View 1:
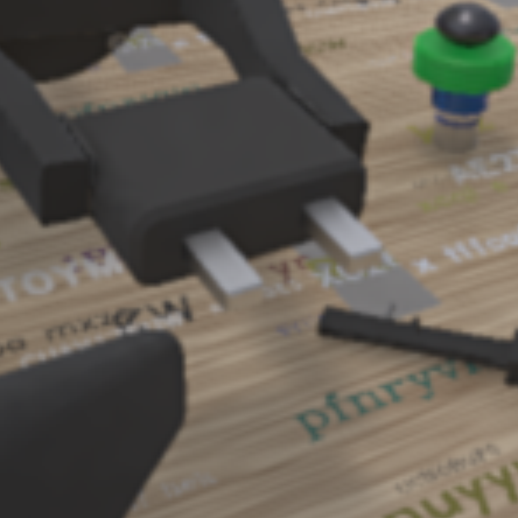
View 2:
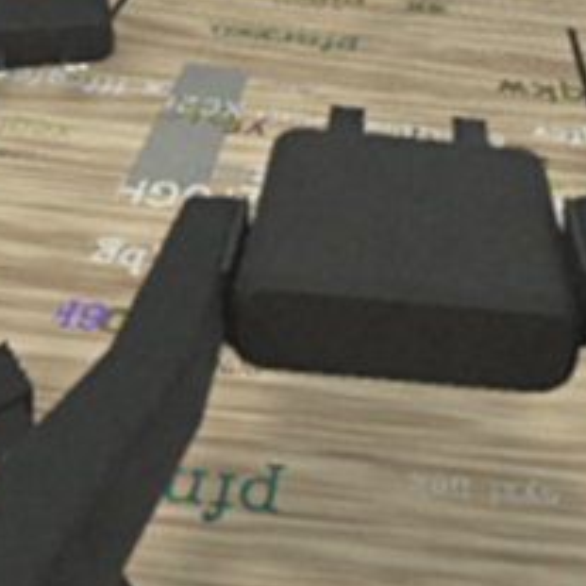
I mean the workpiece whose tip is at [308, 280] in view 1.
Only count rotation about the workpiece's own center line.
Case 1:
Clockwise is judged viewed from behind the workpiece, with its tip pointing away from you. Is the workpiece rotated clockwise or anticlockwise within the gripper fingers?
clockwise
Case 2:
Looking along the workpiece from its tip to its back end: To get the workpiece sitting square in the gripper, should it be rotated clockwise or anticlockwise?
clockwise
